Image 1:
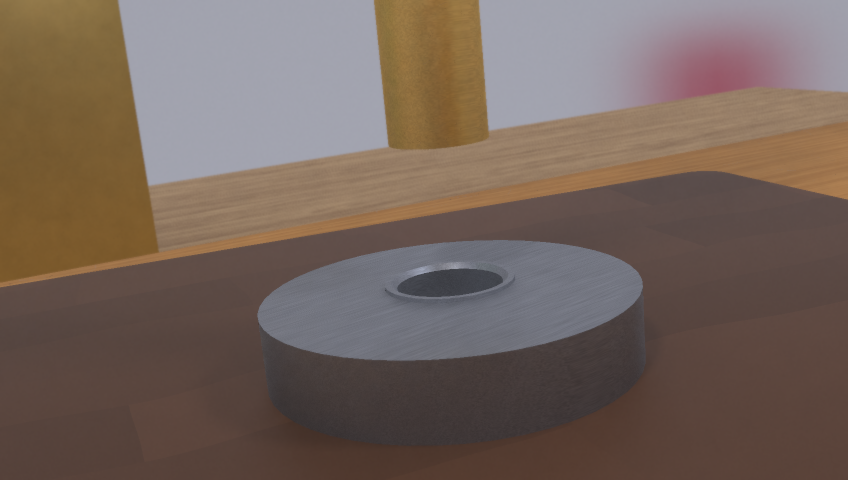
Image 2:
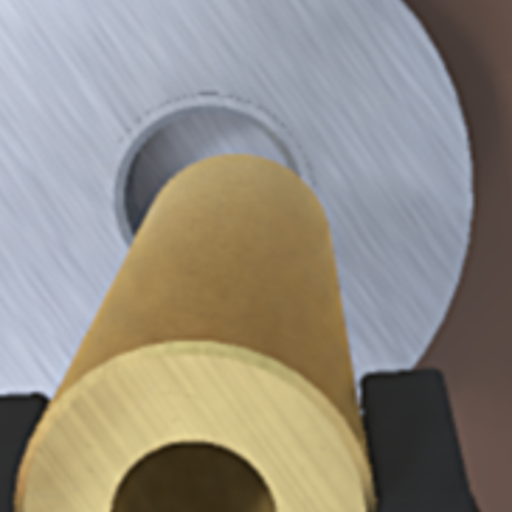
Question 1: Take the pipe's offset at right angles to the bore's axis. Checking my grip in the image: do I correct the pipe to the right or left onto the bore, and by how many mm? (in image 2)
Left, 6.9 mm
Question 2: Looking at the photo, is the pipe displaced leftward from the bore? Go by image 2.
No
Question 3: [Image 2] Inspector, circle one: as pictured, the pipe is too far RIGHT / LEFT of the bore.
Right
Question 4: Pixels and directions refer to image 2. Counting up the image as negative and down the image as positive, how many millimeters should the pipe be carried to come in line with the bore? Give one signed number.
-0.7 mm
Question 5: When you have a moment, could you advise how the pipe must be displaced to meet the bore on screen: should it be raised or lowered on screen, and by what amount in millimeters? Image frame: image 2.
Raised, 0.7 mm
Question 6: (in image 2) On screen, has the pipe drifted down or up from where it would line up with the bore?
Down
